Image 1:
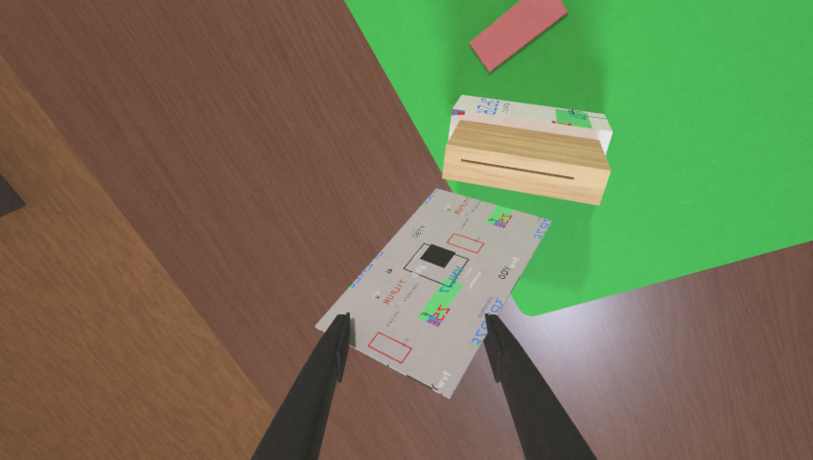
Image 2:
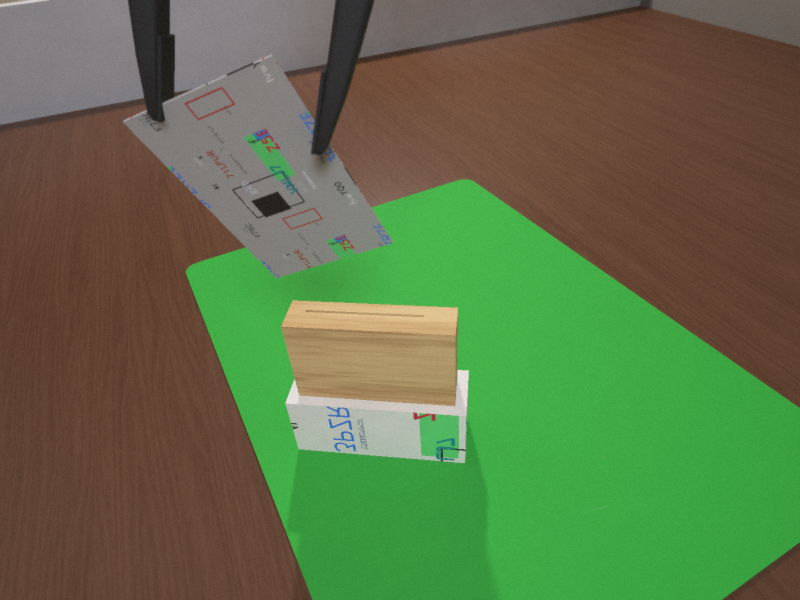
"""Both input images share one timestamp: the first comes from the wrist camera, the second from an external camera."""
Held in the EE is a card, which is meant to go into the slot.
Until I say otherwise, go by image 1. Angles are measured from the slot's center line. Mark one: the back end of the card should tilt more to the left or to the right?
right
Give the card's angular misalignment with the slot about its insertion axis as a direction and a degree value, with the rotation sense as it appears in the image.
anticlockwise 6 deg
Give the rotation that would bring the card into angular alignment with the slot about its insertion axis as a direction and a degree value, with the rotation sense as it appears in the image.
clockwise 6 deg
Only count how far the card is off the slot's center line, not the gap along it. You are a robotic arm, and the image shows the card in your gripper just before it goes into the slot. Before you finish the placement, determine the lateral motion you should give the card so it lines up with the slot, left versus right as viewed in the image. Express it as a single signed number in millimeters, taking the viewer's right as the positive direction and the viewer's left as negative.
+9 mm
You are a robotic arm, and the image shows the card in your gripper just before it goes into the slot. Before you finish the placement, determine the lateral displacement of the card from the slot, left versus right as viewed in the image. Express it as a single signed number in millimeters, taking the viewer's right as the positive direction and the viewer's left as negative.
-9 mm
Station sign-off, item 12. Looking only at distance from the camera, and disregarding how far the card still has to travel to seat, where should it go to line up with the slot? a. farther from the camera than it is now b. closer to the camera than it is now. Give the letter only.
b
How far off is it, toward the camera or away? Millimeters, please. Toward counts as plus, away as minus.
-5 mm
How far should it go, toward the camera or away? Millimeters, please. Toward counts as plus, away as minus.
+5 mm
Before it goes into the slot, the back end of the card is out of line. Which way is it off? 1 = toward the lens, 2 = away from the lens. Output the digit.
2
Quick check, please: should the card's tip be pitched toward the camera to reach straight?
No
